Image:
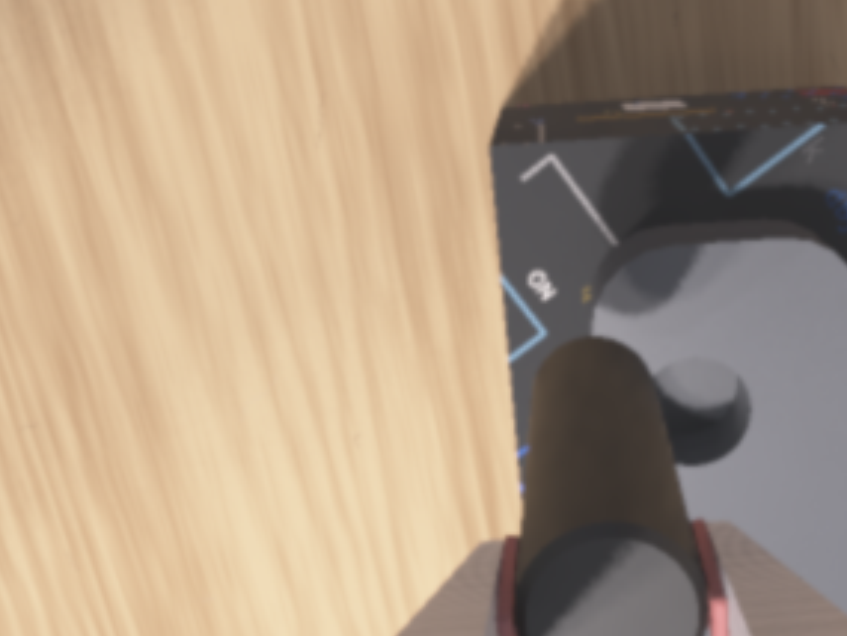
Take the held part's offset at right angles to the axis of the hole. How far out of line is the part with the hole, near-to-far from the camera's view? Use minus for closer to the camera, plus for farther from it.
-16.3 mm
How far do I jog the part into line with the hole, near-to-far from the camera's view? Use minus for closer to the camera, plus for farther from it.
+16.3 mm
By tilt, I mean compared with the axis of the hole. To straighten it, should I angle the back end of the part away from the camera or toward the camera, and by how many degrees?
Away from the camera, 2 degrees
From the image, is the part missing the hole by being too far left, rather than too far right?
Yes
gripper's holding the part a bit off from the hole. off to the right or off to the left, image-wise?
to the left
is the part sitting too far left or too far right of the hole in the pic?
too far left
